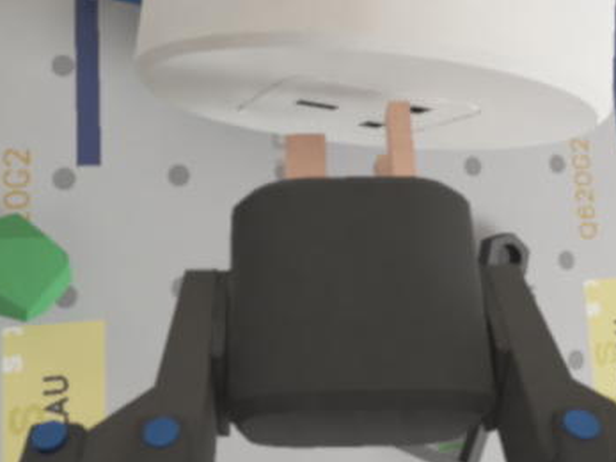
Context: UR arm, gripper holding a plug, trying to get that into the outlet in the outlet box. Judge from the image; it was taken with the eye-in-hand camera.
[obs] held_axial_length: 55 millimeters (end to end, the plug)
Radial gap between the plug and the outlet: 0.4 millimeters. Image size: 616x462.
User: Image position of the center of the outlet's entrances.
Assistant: (350, 110)
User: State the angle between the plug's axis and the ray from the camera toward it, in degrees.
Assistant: 62
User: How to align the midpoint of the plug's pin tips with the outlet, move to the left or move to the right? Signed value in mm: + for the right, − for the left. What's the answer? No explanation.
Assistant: 1.1
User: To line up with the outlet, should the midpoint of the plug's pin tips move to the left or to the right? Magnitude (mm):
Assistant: 1.1 mm right
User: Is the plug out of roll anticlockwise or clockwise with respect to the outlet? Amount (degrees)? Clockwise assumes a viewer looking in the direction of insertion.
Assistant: 19° anticlockwise
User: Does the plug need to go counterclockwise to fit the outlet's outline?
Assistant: No
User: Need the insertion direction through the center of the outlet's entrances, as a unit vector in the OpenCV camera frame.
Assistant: [0.11, -0.98, 0.19]
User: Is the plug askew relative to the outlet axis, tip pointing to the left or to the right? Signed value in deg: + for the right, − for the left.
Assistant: -8
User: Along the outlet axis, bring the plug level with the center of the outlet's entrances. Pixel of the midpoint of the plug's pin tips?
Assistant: (346, 102)
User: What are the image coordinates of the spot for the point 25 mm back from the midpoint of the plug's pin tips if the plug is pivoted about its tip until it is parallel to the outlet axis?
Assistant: (330, 264)
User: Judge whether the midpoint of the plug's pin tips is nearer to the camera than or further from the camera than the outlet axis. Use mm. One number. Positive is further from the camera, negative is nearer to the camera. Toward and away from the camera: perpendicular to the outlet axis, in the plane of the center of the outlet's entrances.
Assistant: -7.5
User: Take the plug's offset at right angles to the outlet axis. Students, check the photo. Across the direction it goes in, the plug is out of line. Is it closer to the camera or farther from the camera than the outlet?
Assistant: Closer
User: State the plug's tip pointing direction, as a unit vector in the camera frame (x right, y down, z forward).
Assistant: [-0.02, -0.87, 0.49]
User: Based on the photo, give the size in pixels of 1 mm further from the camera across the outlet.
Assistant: 0.9
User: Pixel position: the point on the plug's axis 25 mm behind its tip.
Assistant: (348, 257)
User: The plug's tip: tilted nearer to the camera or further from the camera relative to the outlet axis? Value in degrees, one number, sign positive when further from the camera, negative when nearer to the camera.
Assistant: 18
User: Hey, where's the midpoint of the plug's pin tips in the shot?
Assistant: (342, 136)
